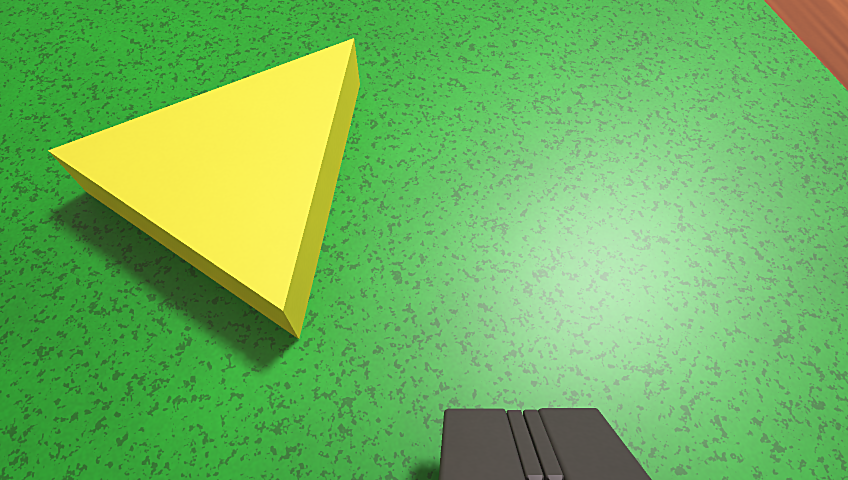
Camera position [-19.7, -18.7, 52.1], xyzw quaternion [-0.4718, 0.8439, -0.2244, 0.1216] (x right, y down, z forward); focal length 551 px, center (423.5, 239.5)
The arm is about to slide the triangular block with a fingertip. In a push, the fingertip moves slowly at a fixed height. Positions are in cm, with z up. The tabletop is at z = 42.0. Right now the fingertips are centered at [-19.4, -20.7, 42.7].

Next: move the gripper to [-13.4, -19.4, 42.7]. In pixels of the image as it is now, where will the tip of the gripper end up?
[287, 221]

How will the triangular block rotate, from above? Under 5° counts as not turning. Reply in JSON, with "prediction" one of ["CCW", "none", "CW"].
{"prediction": "CW"}
